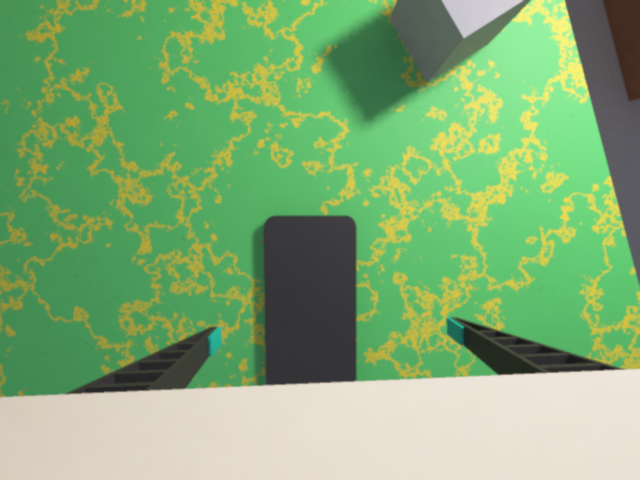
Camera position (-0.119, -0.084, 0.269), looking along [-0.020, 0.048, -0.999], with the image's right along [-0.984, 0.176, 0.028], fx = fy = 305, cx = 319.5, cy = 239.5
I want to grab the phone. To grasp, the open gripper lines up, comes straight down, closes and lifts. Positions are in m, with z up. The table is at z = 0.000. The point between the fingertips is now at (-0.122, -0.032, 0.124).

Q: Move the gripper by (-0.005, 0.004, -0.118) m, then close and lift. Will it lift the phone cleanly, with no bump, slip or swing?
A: No

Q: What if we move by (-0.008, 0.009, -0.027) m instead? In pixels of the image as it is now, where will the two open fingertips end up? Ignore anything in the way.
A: (252, 330) and (441, 323)

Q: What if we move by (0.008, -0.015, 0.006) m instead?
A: (195, 311) and (431, 302)

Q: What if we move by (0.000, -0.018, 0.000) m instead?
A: (214, 297) and (440, 289)

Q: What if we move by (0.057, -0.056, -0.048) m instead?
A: (136, 237) and (311, 231)

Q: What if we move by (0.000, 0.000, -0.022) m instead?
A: (233, 320) and (429, 313)

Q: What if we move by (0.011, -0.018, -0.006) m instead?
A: (195, 298) and (414, 290)

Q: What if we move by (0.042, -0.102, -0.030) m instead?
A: (127, 152) and (322, 147)

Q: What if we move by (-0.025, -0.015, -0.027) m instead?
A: (275, 284) and (464, 277)
